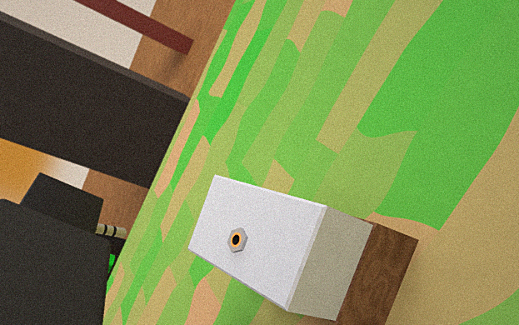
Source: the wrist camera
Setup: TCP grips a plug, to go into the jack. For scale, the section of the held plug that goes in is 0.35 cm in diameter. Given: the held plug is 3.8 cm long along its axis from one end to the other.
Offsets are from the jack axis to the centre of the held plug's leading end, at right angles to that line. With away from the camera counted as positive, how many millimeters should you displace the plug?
-12.0 mm
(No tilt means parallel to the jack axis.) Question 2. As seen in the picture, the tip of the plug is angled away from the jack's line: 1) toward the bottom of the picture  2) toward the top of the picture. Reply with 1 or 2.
2
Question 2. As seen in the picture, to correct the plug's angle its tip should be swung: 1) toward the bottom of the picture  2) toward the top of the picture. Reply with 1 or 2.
1
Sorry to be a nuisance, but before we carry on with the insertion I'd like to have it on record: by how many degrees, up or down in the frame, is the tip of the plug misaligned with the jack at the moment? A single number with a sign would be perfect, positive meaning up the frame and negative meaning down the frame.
+4°
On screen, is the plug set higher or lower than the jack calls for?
lower
